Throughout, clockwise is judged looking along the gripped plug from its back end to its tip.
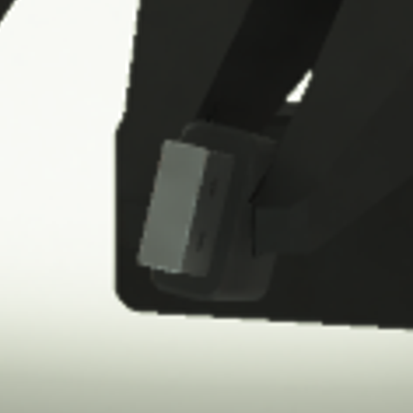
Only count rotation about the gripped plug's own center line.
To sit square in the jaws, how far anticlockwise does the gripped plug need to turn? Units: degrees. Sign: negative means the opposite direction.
-11
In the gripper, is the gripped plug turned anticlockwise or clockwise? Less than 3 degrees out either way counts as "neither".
Anticlockwise
